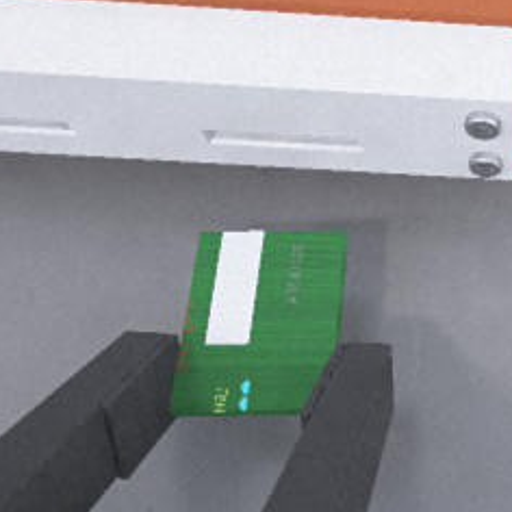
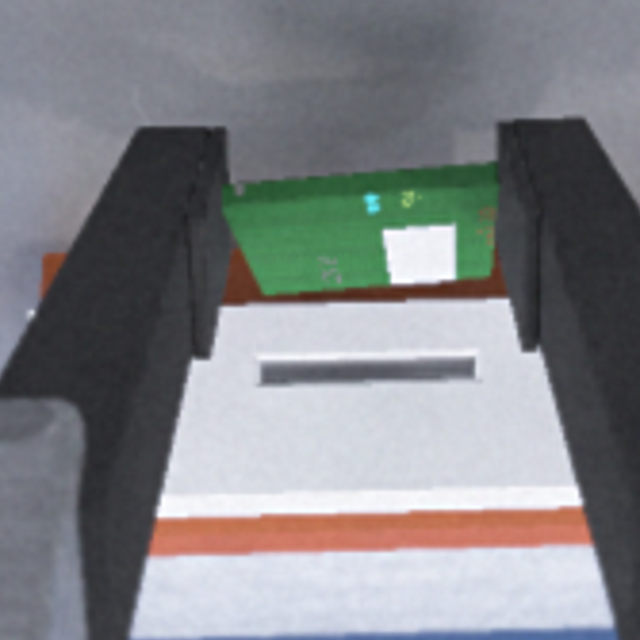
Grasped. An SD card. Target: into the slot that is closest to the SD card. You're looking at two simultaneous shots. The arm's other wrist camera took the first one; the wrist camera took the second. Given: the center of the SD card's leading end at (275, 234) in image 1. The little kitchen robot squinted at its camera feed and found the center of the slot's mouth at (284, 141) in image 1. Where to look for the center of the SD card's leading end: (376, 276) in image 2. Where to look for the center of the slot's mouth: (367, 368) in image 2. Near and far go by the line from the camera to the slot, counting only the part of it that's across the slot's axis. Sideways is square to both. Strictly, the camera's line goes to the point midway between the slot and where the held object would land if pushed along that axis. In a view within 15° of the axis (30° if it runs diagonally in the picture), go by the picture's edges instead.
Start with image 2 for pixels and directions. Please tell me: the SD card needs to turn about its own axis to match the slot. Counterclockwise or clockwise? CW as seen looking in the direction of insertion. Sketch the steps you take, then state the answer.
Across its leading end, its midline runs from (264, 285) to (489, 267)
Matched to the slot, that would run from (264, 280) to (490, 272)
So it's rolled about 3° counterclockwise
Final answer: Clockwise
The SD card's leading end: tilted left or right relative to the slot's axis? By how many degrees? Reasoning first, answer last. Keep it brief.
Leading end at (376, 276)
30 mm back along its center line: (360, 190)
If it were straight, that would be at (377, 173)
The difference has a component of 16.4 px left
At about 11.44 px/mm, that's 16.4 / 11.44 = 1.4 mm
Its back end leans asin(1.4 / 30) = 3° that way, so its leading end points right
Final answer: Right, 3 deg
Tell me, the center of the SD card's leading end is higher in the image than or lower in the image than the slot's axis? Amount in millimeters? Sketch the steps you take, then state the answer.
Leading end at (376, 276), slot at (367, 368)
Gap along the axis ≈ 13.9 mm
Pushed straight in, it lands at (376, 313)
Its miss has a component of 54.9 px up in the image
Scale that way ≈ 8.65 px/mm
Offset = 54.9 / 8.65 = 6.3 mm
Final answer: Higher, 6.3 mm
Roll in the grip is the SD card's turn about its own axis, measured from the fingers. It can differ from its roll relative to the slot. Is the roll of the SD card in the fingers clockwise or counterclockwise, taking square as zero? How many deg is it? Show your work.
Across its leading end, its midline runs from (264, 285) to (489, 267)
Square in the fingers, that would run from (264, 280) to (490, 272)
So it's rolled about 3° counterclockwise
Final answer: Counterclockwise, 3 deg
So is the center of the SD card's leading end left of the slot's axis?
No
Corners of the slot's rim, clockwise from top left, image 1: (206, 132), (357, 141), (359, 150), (211, 141)
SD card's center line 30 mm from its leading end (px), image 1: (252, 401)
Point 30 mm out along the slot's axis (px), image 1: (255, 306)
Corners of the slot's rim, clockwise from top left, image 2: (259, 359), (475, 354), (476, 376), (259, 381)
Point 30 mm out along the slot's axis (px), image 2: (366, 289)
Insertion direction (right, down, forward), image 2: [0.00, 0.43, 0.90]
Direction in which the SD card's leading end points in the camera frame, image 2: [0.05, 0.38, 0.92]
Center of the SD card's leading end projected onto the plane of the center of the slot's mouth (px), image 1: (287, 163)
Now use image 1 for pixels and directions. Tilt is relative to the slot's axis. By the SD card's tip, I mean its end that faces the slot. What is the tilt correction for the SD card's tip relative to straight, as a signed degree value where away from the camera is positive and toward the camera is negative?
-4°
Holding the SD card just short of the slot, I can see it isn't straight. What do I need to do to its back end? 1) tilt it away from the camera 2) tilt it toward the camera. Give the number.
1
